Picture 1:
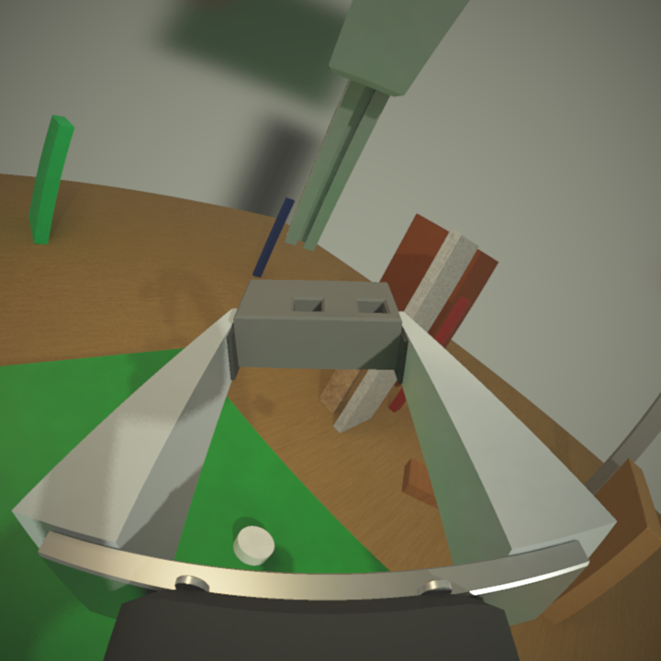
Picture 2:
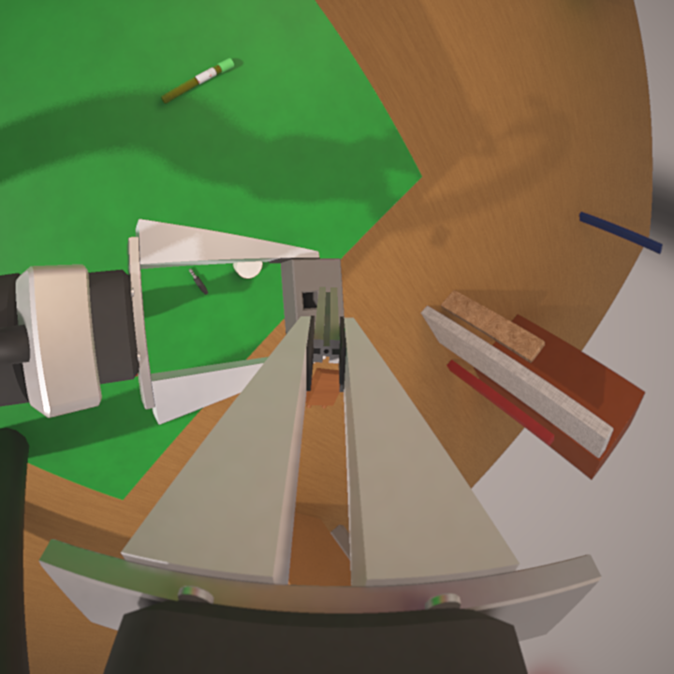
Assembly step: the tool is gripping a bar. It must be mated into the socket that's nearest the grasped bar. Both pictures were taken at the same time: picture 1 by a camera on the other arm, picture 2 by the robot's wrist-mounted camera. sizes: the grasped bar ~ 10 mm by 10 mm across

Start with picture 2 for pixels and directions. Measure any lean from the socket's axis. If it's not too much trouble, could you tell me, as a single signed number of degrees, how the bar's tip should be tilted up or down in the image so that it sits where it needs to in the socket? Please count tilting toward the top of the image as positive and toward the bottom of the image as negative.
-18.2°
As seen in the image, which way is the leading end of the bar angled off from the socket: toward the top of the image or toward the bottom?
top
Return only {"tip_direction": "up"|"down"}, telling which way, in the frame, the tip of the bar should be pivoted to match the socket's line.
{"tip_direction": "down"}
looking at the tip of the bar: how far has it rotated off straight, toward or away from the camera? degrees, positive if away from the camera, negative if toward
+27.6°
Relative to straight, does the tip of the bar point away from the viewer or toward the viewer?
away
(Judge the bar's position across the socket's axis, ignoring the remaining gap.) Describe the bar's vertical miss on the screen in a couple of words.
Too far up
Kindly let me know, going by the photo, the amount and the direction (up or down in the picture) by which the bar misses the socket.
Up, 2.3 mm
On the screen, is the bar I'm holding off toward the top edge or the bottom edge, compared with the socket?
top
